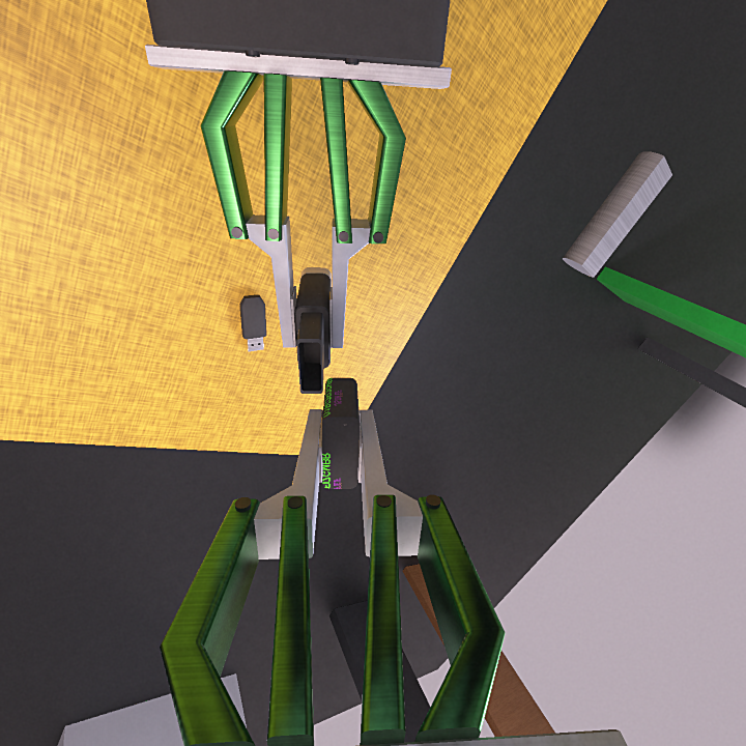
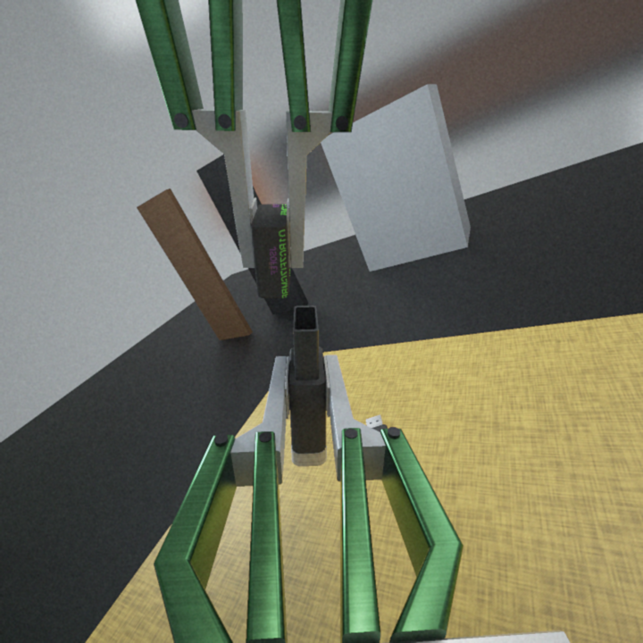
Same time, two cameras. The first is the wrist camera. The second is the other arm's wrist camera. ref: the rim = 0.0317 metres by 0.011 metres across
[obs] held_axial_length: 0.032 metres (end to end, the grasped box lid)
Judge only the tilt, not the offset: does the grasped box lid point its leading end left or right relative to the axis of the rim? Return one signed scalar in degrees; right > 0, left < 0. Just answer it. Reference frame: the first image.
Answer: 1.2

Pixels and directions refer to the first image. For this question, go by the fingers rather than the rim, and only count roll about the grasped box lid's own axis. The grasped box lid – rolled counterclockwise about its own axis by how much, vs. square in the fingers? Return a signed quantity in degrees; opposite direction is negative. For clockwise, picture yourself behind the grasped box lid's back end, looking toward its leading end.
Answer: 0.0

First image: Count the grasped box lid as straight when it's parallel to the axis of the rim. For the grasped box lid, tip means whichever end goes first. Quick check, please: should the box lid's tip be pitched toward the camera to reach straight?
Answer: Yes

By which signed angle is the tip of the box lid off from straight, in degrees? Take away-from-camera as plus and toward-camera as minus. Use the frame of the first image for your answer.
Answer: +10.8°

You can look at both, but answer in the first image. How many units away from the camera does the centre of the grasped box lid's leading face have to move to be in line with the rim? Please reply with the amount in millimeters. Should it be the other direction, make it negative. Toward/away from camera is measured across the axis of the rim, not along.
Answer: -13.8

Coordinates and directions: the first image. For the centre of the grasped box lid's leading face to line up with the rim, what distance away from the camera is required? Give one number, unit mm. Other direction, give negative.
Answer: -13.8
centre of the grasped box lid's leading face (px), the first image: (341, 410)
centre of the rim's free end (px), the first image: (310, 367)
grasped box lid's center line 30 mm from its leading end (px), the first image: (340, 451)
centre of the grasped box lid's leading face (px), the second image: (275, 280)
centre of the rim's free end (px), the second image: (305, 317)
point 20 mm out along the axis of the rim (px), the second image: (304, 275)
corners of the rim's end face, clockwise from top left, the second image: (294, 306), (316, 305), (318, 331), (292, 331)
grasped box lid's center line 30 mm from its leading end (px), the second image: (271, 219)
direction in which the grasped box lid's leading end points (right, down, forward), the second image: [-0.02, 0.83, 0.55]
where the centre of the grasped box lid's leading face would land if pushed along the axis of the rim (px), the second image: (276, 307)
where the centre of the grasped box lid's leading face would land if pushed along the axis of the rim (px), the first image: (340, 391)

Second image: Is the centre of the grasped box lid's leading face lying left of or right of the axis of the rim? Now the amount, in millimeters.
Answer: left, 13.5 mm

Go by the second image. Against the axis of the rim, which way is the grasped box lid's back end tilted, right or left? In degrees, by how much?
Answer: right, 0.3°
